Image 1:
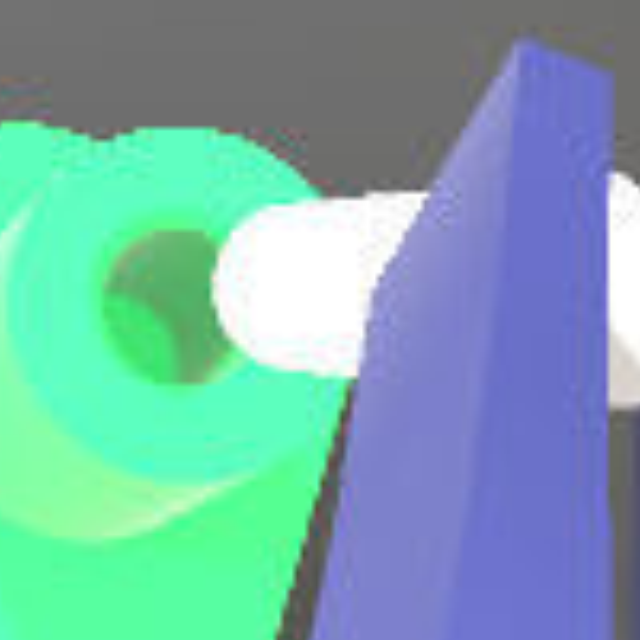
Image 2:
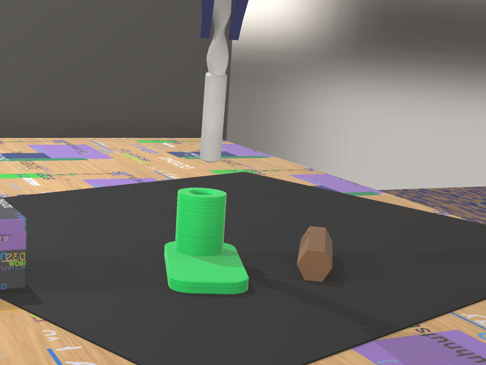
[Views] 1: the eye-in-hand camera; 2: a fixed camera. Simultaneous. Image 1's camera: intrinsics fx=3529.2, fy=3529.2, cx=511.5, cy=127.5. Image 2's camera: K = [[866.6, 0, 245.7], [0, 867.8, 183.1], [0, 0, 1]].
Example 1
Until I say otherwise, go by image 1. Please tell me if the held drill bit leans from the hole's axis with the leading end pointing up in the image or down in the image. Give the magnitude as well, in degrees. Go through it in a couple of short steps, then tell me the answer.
Leading end at [291, 287]
50 mm back along its center line: [475, 288]
If it were straight, that would be at [530, 121]
The difference has a component of 166.4 px down in the image
At about 16.94 px/mm, that's 166.4 / 16.94 = 9.8 mm
Its tail end leans asin(9.8 / 50) = 11° that way, so its leading end points up in the image
=> 11° up

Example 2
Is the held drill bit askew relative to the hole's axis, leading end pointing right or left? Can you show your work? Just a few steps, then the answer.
Leading end at [291, 287]
50 mm back along its center line: [475, 288]
If it were straight, that would be at [530, 121]
The difference has a component of 48.6 px left
At about 16.45 px/mm, that's 48.6 / 16.45 = 3.0 mm
Its tail end leans asin(3.0 / 50) = 3° that way, so its leading end points right
=> right

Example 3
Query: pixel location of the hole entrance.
[186, 304]

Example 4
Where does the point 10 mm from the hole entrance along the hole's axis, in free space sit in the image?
[220, 278]

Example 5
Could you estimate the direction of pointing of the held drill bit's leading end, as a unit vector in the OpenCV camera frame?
[-0.27, 0.04, 0.96]

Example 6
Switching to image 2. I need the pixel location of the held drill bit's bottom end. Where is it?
[210, 159]

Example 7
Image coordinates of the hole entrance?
[202, 192]

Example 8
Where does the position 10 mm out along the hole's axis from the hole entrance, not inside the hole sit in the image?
[203, 174]

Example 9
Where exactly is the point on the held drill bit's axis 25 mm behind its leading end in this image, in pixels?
[213, 116]

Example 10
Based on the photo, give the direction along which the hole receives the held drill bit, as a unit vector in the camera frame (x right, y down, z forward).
[-0.06, 0.98, 0.18]

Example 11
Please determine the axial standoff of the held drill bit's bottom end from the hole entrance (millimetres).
19.0

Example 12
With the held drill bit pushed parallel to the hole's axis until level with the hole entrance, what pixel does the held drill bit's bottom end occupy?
[208, 193]

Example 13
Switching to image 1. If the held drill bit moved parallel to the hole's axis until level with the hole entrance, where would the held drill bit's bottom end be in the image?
[222, 335]

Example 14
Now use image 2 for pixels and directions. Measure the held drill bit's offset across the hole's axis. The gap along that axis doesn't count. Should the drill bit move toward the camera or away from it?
away
